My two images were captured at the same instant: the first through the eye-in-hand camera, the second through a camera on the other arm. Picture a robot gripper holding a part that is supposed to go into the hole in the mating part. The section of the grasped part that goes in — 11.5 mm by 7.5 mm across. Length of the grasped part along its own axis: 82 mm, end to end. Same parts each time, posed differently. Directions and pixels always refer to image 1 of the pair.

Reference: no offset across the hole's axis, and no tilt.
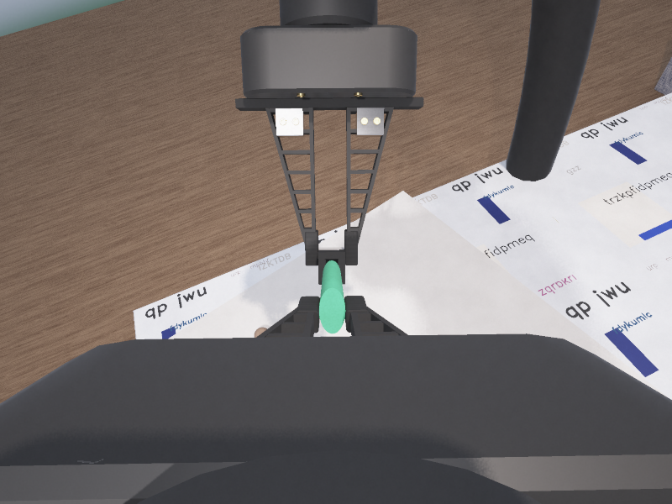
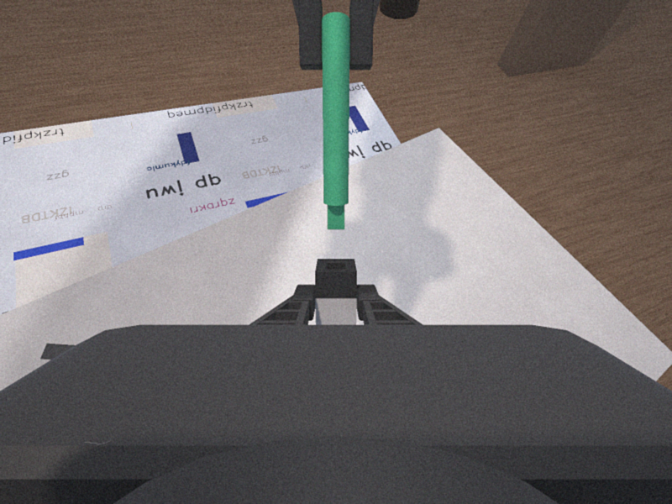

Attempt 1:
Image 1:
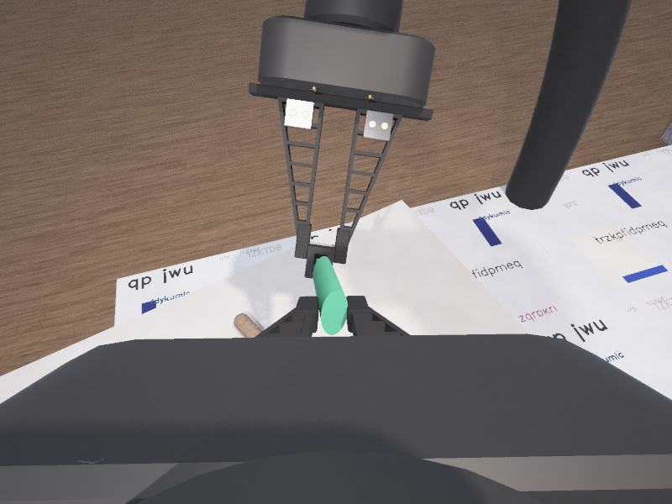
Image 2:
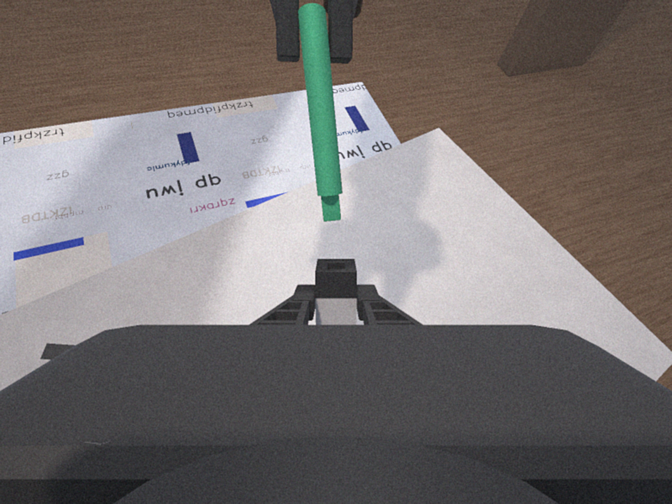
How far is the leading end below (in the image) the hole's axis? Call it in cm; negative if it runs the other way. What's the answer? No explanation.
-0.1

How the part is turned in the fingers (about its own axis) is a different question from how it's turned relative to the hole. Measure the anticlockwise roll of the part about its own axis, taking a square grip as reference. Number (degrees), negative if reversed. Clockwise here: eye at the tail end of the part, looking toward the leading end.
-9

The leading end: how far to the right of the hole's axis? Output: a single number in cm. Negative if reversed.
0.2

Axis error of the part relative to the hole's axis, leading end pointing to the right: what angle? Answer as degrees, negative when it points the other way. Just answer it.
-5

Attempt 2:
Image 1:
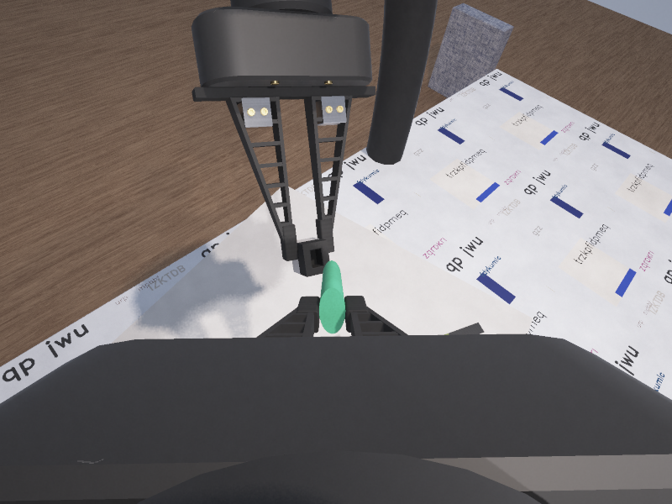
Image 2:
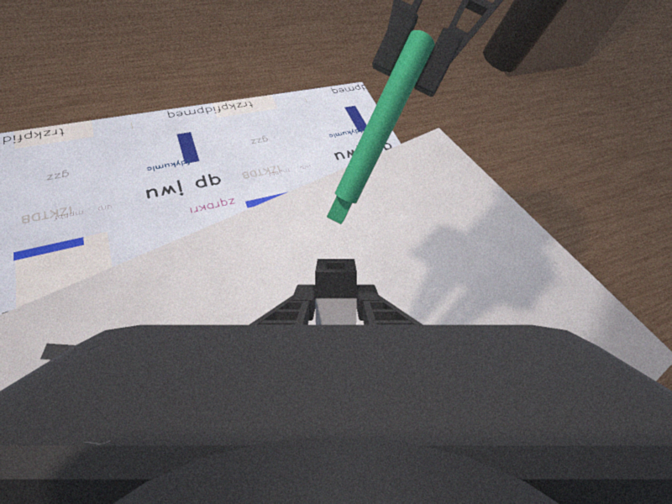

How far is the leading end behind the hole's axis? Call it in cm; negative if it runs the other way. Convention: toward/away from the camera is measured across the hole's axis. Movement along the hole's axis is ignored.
0.4

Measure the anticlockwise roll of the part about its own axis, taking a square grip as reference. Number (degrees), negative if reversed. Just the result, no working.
0

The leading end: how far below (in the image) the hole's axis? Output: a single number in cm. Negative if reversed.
0.6

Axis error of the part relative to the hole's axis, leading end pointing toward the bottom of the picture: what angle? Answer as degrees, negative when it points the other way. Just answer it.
-10

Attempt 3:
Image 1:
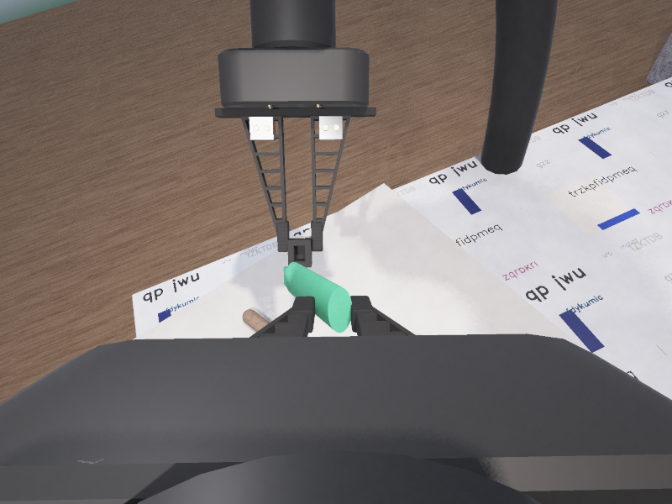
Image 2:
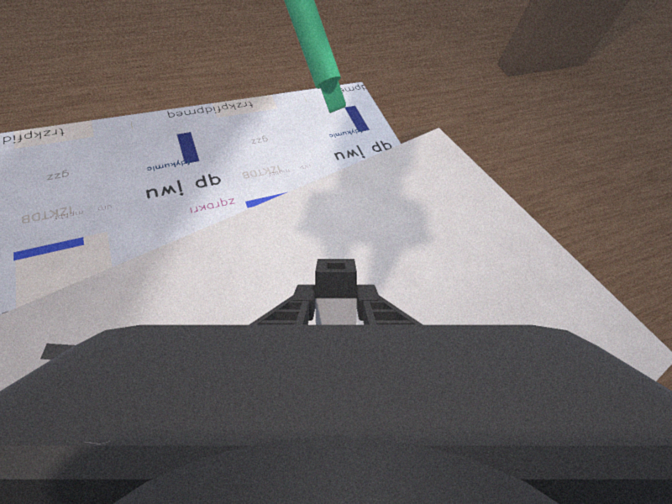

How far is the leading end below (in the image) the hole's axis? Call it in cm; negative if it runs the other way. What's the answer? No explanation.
0.2

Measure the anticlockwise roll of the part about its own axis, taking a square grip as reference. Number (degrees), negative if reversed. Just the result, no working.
0

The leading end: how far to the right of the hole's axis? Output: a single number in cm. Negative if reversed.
-0.1

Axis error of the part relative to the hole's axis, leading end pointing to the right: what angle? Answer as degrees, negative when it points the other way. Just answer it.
-21
